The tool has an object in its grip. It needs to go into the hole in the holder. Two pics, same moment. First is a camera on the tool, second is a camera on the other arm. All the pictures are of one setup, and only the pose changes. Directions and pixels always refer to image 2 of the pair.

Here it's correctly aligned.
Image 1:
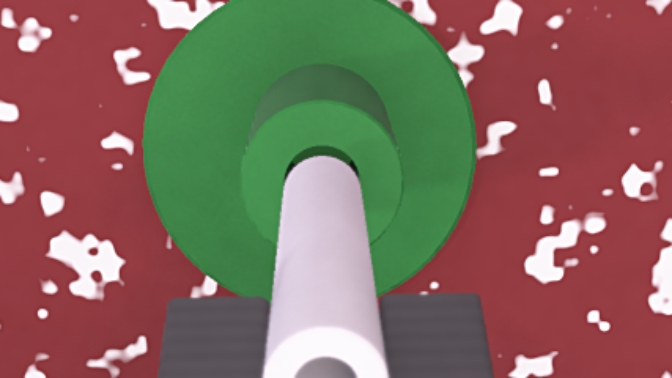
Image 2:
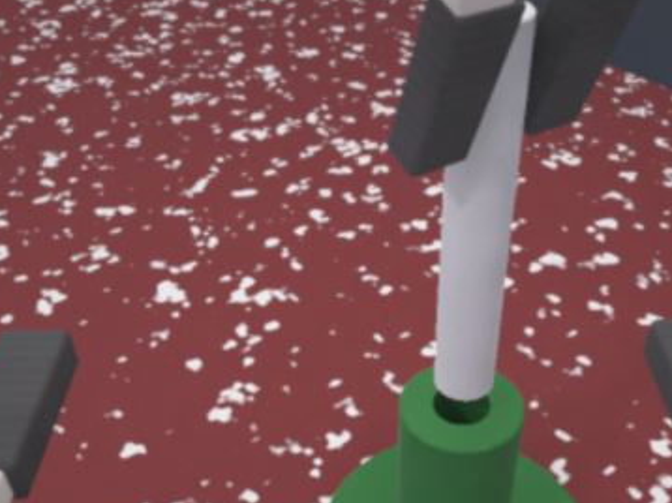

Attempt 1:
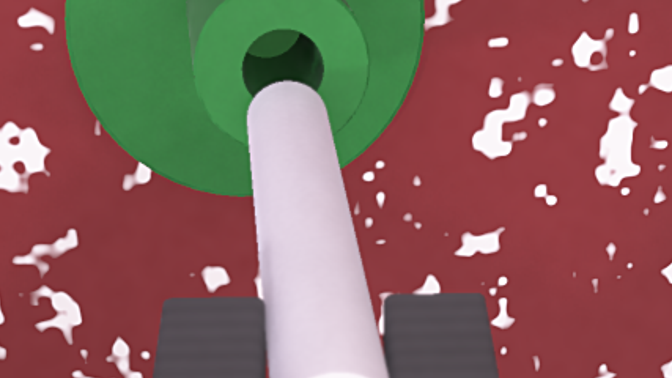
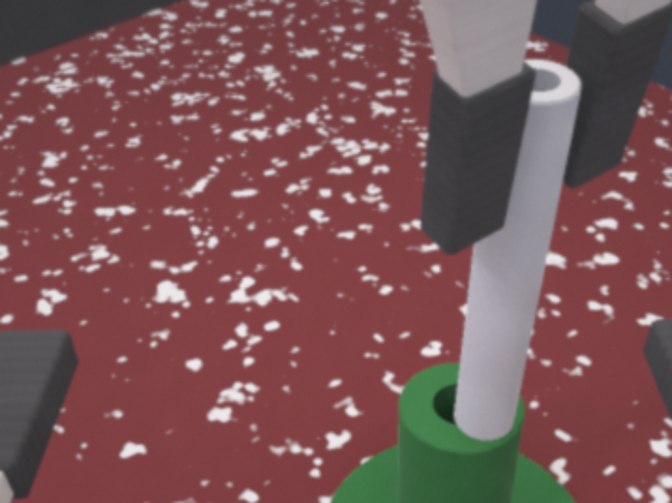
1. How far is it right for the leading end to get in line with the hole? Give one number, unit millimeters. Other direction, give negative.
-4
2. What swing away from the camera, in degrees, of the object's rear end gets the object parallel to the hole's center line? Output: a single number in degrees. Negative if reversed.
5
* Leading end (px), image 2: (484, 416)

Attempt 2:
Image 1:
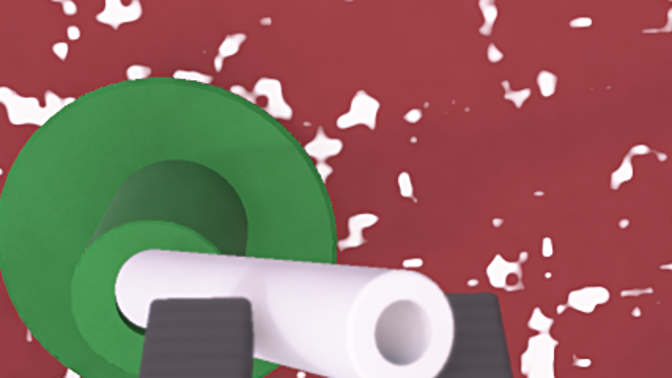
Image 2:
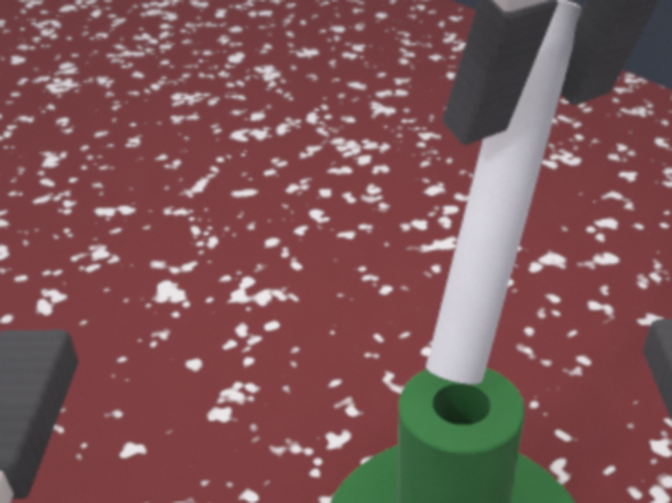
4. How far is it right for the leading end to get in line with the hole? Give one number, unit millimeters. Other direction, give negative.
2
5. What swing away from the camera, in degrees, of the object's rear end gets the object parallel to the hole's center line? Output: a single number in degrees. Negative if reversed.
-28
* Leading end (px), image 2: (454, 373)

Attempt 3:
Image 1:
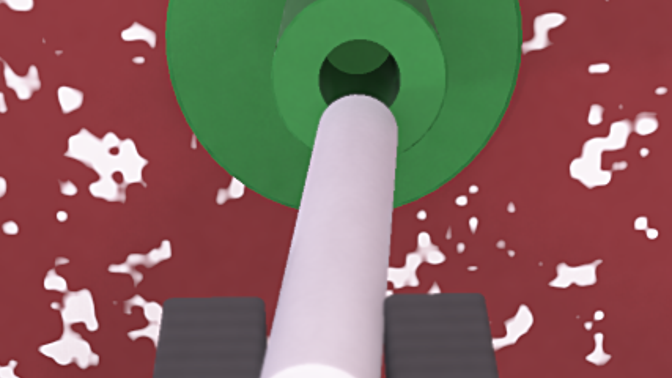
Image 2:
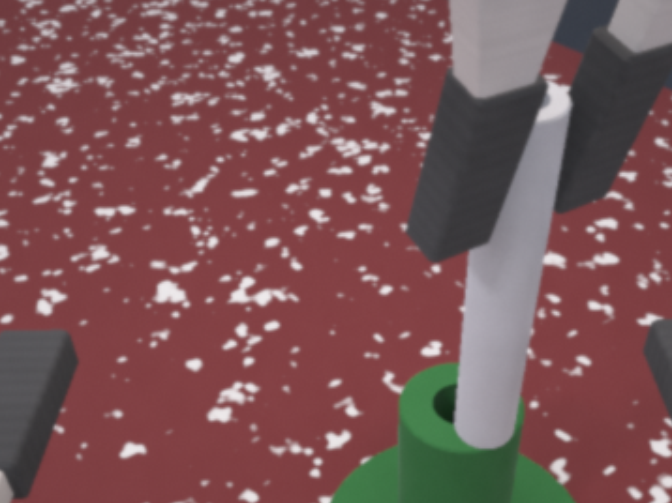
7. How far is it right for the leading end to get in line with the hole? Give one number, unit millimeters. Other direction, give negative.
-5
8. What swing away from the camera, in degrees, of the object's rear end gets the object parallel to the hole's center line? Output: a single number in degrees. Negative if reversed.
6
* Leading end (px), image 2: (484, 424)
